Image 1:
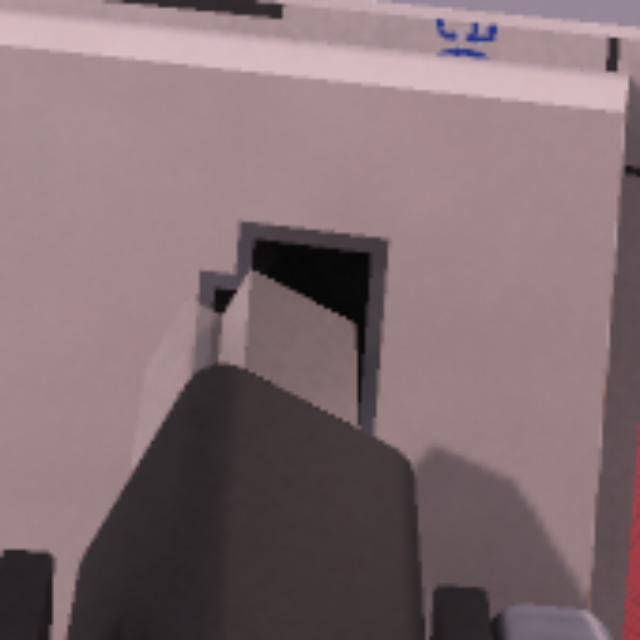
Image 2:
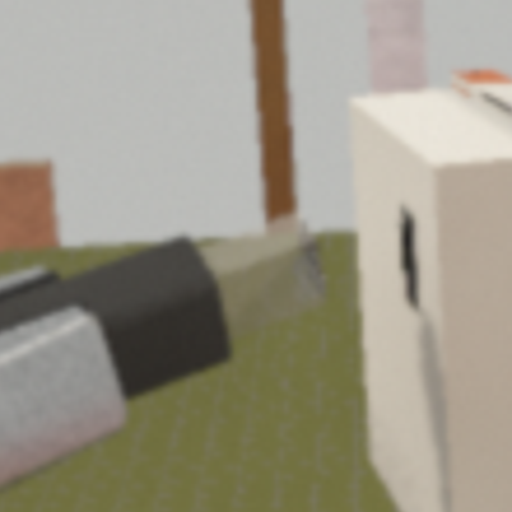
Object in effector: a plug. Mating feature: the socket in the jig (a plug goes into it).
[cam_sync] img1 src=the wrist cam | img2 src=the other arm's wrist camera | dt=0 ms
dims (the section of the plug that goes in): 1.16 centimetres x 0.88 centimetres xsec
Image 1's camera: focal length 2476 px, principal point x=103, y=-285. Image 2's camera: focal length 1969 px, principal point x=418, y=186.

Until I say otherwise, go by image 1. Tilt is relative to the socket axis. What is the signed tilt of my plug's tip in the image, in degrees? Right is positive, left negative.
-8°

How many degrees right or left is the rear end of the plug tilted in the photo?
8° right.

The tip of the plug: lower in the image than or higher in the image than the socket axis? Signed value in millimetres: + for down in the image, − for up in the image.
-1

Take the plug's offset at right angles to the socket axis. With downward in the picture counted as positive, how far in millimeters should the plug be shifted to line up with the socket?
+1 mm

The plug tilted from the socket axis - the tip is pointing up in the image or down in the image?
Up

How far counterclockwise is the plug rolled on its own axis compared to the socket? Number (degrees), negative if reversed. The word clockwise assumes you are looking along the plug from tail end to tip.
-25

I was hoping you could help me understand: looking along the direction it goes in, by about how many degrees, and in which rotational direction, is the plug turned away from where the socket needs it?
25° clockwise
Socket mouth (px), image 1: x=305, y=345
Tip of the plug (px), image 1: x=253, y=376
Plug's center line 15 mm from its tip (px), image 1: x=245, y=522
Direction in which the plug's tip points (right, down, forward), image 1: [0.09, -0.23, 0.97]
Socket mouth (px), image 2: x=410, y=259
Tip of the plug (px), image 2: x=312, y=257
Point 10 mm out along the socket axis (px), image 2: x=338, y=266
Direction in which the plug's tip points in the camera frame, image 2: [0.90, -0.34, 0.29]
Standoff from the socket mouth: 13 mm
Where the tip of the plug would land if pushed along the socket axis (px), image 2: x=408, y=247
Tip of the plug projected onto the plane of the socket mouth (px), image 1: x=289, y=321
